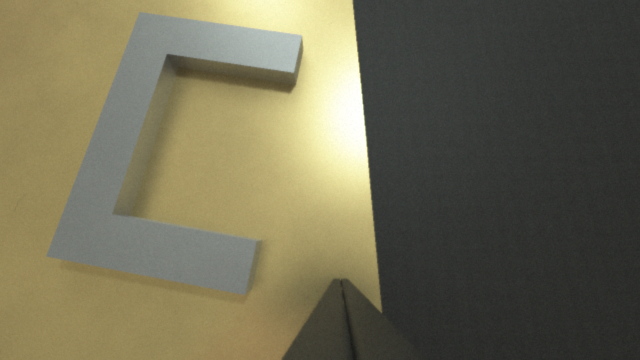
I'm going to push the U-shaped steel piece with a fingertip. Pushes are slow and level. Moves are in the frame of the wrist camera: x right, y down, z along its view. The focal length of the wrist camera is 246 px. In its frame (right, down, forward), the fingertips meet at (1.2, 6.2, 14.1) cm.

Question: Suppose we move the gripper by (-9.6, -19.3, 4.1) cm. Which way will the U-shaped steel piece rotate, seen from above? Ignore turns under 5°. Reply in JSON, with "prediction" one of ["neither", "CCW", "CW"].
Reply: {"prediction": "CCW"}

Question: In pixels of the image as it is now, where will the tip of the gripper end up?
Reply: (206, 3)

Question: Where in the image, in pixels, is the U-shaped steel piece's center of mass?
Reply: (170, 136)

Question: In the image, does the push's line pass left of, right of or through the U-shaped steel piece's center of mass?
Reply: Right of it
